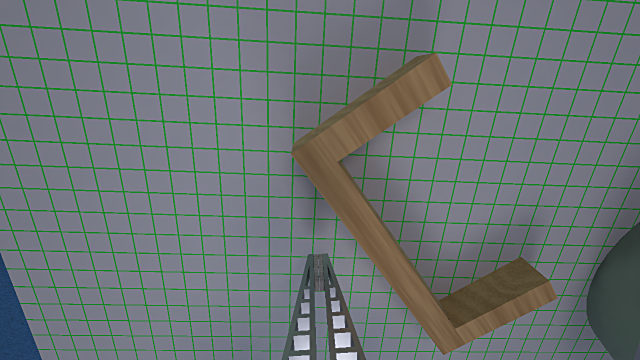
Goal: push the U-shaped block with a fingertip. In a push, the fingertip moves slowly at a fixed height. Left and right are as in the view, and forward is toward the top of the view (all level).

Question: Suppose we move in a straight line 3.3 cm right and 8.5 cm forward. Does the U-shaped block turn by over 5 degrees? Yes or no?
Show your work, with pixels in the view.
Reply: The push goes from [318, 258] to [386, 106].
In the view, it goes mostly up.
The center of mass is at [410, 236].
The push's line passes left of the center of mass.
Pushing up, left of the center of mass, turns it clockwise.
Answer: Yes

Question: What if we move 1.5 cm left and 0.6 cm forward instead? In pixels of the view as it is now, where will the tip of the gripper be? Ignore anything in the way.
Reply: [292, 250]

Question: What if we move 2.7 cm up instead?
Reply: [319, 291]

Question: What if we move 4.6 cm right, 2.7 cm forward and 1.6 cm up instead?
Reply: [411, 229]
